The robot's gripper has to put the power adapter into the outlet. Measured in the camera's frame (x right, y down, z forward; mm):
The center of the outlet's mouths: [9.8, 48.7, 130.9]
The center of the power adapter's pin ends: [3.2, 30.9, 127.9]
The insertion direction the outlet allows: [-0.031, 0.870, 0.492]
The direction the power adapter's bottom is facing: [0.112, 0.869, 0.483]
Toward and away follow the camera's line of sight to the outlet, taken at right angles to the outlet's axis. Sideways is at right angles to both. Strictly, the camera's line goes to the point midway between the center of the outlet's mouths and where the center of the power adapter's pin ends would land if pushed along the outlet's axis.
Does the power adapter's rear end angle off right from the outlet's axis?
No
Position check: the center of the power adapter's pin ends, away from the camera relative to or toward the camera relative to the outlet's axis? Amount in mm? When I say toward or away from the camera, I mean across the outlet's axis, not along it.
5.4 mm away
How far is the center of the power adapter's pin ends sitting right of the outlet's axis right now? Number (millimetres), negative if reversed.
-7.7
